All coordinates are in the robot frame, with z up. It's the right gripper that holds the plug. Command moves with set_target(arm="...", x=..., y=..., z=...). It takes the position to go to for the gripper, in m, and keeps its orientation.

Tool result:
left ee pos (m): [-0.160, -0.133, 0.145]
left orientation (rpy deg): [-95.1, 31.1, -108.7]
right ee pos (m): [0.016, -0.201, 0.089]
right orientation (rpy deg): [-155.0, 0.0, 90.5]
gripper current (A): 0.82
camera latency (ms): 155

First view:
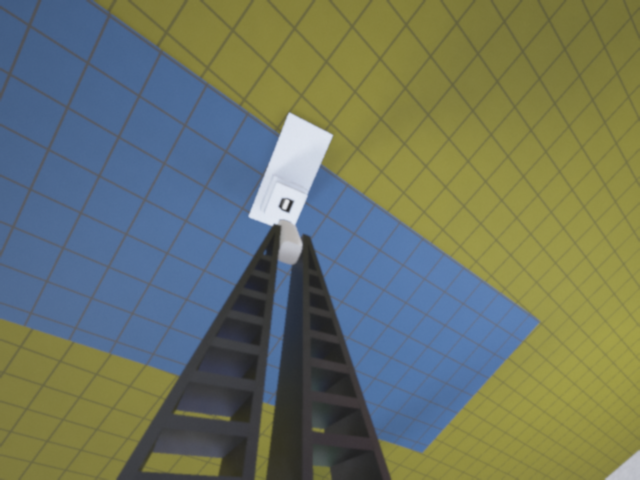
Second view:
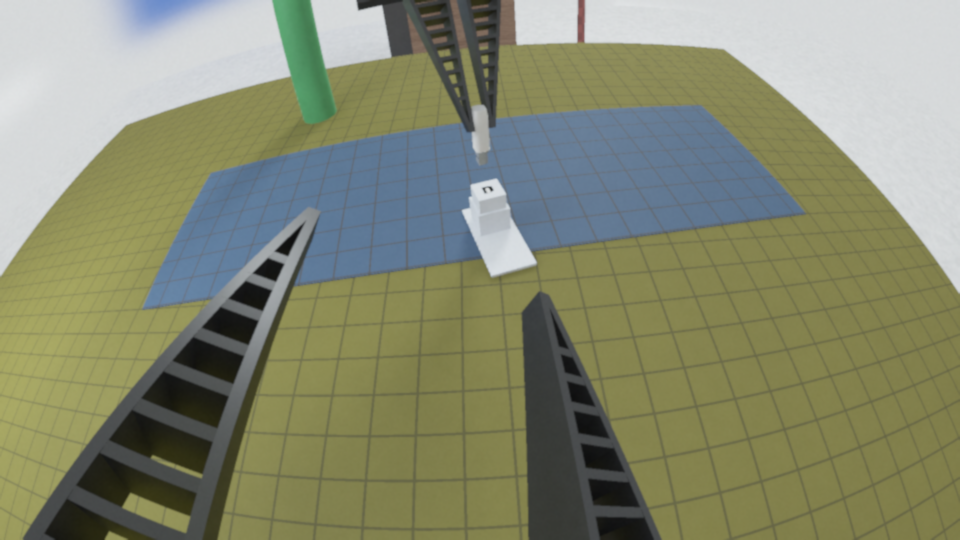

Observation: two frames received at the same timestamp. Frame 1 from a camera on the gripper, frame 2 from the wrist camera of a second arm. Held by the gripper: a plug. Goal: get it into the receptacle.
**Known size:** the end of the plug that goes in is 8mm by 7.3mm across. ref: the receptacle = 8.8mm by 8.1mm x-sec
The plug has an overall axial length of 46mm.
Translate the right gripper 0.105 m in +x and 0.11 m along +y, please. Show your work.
Now at [0.016, -0.201, 0.089]
Move by [0.105, 0.110, 0.000]
x: 0.016 + 0.105 = 0.121
y: -0.201 + 0.110 = -0.091
z: 0.089 + 0.000 = 0.089
So: set_target(arm="right", x=0.121, y=-0.091, z=0.089)
